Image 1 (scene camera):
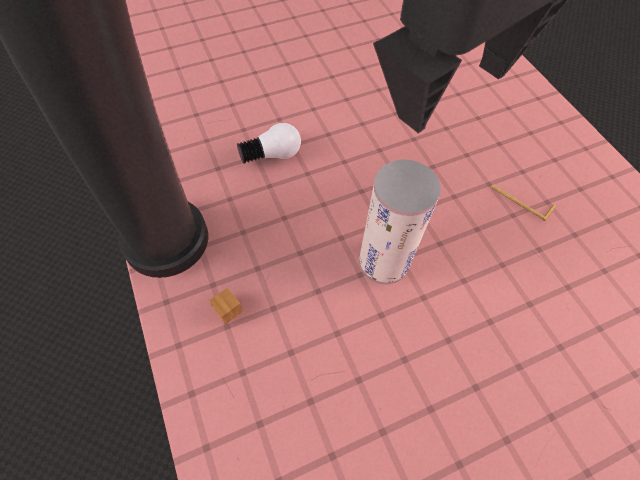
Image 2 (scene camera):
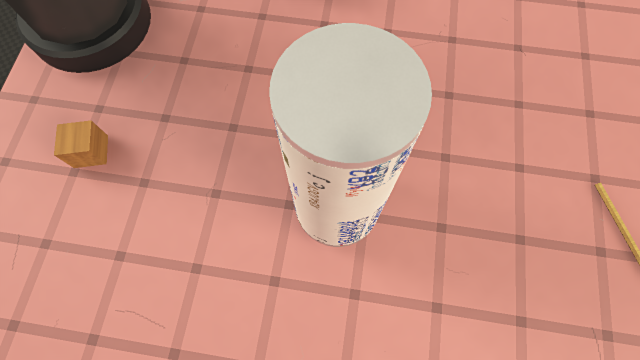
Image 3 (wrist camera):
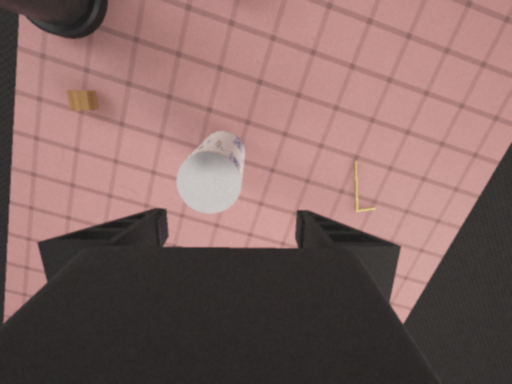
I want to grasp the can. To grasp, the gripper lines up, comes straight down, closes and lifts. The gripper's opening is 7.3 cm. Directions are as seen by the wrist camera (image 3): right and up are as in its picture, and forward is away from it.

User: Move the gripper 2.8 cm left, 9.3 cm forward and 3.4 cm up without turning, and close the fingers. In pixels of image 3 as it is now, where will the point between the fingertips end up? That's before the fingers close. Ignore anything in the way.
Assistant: (208, 173)

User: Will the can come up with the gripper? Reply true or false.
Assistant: true

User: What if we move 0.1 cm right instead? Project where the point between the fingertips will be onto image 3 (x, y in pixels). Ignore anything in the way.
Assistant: (233, 223)

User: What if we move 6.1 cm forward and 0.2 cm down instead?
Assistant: (238, 217)

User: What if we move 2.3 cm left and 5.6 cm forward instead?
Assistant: (208, 215)

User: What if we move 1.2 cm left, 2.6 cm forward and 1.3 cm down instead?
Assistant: (217, 237)
